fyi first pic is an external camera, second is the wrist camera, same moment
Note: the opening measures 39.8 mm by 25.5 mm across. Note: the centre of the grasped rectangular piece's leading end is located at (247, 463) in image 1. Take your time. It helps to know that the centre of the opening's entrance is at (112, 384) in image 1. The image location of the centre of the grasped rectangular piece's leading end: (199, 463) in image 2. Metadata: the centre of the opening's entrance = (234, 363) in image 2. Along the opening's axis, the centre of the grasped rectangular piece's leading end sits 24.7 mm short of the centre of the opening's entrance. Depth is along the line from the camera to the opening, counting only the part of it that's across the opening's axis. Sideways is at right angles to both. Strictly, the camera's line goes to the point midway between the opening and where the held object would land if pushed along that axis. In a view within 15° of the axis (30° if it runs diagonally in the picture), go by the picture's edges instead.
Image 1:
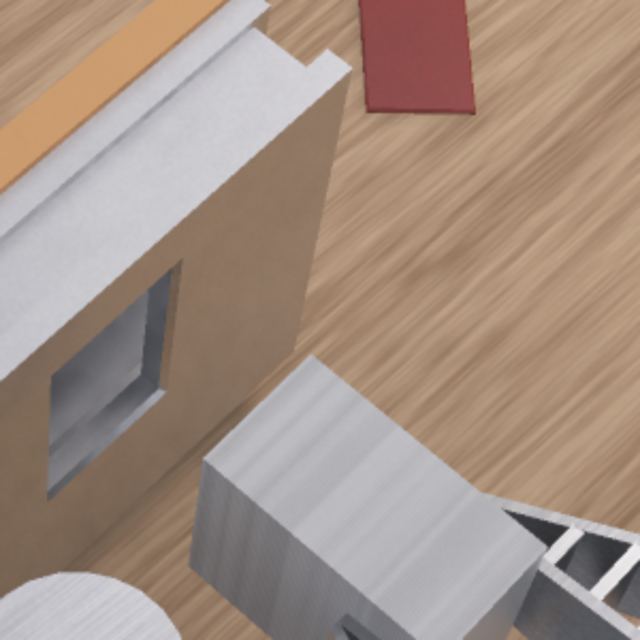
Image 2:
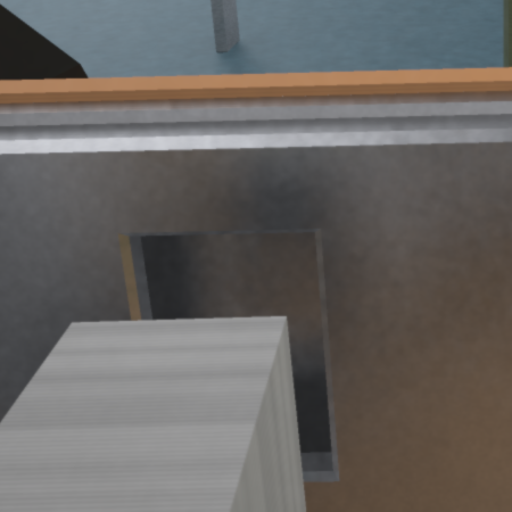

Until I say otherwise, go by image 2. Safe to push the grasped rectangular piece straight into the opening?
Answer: No. Move the grasped rectangular piece 6 mm farther from the camera. Then guide it straight in.
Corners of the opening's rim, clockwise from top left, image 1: (55, 375), (177, 265), (163, 392), (51, 496)
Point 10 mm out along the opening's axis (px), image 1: (161, 426)
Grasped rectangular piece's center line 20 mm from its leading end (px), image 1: (351, 551)
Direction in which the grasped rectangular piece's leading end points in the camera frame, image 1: [-0.73, -0.60, 0.33]
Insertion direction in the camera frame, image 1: [-0.72, -0.61, 0.33]
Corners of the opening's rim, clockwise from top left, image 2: (126, 239), (313, 235), (332, 476), (162, 478)
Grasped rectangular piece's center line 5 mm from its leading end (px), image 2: (187, 498)
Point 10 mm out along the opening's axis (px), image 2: (216, 411)
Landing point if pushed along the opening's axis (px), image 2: (247, 332)
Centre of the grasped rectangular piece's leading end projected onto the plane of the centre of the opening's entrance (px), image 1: (124, 358)
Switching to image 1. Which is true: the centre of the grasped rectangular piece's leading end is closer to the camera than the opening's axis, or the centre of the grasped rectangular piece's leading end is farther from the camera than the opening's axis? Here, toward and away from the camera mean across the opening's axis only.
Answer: Closer
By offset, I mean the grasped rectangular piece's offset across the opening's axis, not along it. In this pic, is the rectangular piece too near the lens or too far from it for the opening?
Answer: Too near
